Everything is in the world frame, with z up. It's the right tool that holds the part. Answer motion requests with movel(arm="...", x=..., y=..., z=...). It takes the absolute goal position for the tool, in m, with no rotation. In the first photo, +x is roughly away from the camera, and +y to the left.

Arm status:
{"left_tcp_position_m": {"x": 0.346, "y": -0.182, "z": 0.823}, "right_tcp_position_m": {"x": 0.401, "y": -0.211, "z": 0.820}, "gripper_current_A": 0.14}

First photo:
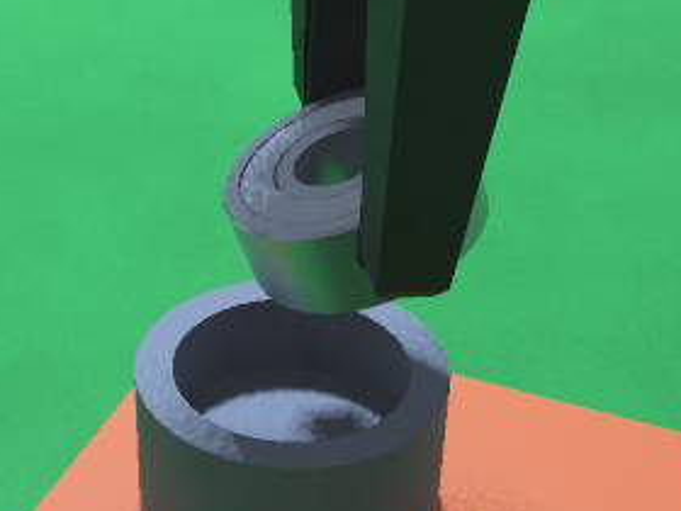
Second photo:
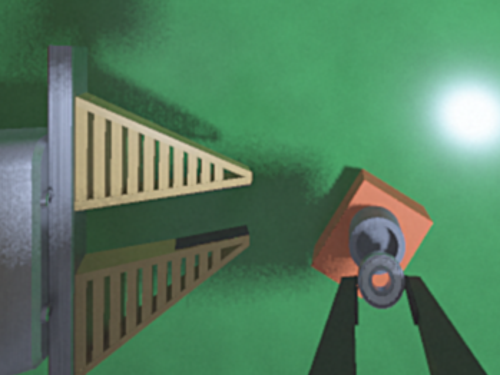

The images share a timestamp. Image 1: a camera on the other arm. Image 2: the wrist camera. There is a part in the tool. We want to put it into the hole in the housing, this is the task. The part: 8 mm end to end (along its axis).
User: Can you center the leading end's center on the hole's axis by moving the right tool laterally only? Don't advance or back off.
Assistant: movel(arm="right", x=0.401, y=-0.205, z=0.820)
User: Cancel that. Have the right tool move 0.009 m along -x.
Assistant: movel(arm="right", x=0.392, y=-0.211, z=0.820)
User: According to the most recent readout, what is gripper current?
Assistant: 0.14 A
